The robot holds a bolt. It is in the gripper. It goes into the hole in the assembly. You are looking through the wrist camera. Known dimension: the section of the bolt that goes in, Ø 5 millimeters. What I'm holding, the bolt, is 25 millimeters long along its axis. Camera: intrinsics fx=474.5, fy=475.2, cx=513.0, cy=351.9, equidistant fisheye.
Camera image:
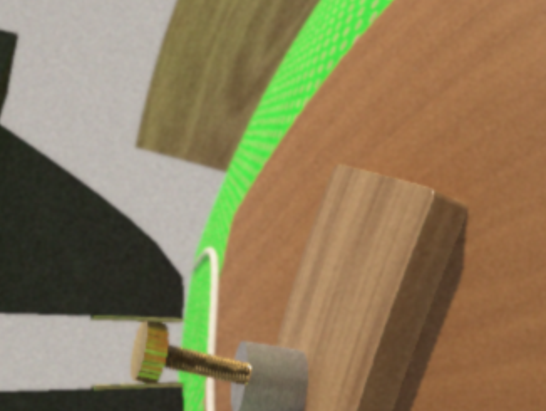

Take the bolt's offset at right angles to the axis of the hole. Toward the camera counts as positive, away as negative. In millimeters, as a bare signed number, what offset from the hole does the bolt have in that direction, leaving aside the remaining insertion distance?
12.3

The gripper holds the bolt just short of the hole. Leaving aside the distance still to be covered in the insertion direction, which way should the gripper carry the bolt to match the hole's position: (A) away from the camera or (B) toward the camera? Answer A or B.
A

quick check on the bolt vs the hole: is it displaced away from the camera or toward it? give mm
toward the camera, 12.3 mm

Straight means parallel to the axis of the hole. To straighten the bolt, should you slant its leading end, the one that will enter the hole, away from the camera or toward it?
toward

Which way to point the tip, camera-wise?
Toward the camera.

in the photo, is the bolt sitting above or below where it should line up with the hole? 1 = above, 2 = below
1

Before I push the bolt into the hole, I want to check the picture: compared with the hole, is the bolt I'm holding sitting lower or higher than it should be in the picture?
higher

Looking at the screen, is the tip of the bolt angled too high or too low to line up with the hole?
Too low

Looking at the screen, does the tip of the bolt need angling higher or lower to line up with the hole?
Higher
